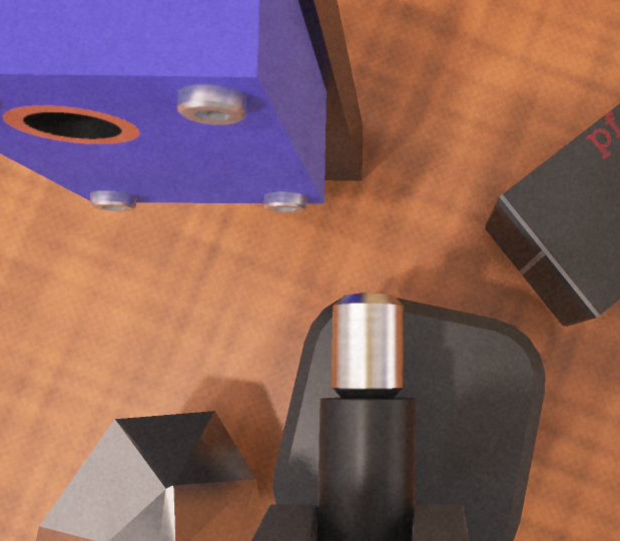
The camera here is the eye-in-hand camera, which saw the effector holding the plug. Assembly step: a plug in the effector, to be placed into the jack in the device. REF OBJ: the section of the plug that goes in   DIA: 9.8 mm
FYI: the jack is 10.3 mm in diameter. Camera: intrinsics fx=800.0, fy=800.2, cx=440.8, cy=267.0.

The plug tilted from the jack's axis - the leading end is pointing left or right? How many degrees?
0°
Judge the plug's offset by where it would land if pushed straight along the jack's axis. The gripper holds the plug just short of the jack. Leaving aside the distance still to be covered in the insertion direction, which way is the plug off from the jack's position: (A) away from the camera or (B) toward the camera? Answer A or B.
A
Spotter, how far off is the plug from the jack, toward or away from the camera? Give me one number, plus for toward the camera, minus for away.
-13.3 mm
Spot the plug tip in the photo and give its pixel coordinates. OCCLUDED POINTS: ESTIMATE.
[368, 295]
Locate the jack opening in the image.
[73, 126]
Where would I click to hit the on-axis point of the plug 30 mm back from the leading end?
[366, 519]
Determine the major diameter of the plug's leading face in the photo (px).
50 px
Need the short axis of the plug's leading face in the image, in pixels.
5 px
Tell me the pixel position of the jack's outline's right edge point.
[121, 129]
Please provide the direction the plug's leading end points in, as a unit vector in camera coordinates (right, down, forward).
[0.00, -0.99, 0.13]
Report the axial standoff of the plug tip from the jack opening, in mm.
17.3 mm
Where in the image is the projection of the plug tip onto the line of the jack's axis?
[64, 277]
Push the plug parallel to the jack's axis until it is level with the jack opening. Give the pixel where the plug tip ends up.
[370, 173]
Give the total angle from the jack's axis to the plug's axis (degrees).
0°
